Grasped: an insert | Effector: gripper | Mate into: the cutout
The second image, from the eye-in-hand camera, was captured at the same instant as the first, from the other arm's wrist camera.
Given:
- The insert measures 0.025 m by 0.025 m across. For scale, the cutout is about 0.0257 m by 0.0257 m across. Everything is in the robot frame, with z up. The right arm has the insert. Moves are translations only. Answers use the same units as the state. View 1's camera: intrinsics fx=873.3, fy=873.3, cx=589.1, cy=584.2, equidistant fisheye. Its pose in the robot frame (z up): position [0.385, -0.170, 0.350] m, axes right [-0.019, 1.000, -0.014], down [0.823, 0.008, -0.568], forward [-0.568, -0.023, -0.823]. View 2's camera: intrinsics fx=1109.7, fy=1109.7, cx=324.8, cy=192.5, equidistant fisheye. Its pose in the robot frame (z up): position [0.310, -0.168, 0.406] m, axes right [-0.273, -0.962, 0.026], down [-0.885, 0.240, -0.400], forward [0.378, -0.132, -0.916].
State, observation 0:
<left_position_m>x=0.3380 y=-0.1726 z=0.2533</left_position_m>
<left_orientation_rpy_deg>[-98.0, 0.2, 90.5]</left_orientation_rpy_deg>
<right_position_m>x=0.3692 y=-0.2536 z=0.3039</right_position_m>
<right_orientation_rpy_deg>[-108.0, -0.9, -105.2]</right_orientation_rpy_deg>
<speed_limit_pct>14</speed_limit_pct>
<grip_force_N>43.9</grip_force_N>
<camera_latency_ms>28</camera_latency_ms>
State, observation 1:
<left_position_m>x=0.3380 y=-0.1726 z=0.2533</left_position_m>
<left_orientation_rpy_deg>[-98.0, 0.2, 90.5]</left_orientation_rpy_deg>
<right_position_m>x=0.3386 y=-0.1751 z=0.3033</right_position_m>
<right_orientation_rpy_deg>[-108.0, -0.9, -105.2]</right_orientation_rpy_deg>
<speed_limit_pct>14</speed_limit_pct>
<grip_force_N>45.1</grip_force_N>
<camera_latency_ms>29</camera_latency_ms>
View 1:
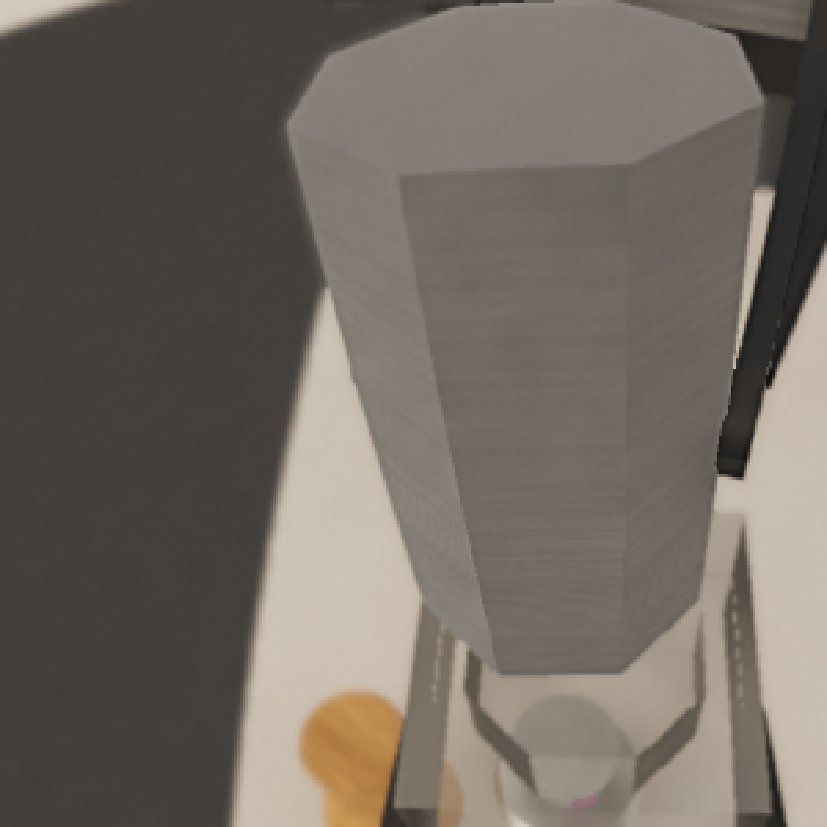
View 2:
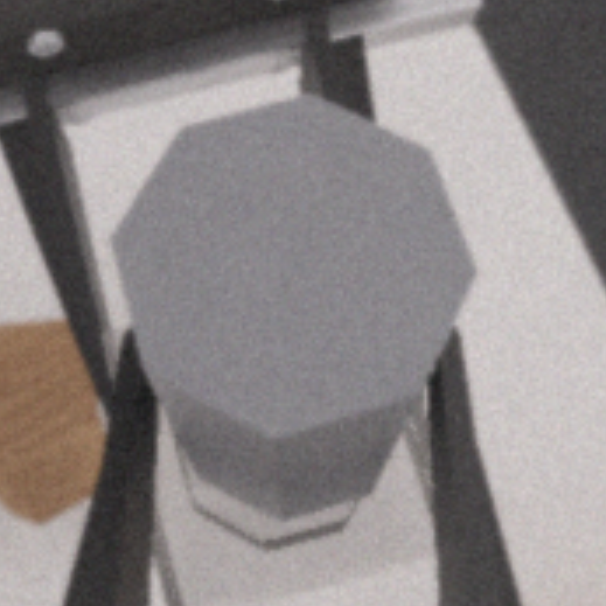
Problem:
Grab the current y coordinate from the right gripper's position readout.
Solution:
-0.1751 m

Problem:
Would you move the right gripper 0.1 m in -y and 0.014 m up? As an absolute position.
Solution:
x=0.3386 y=-0.2751 z=0.3173

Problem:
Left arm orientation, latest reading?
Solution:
[-98.0, 0.2, 90.5]
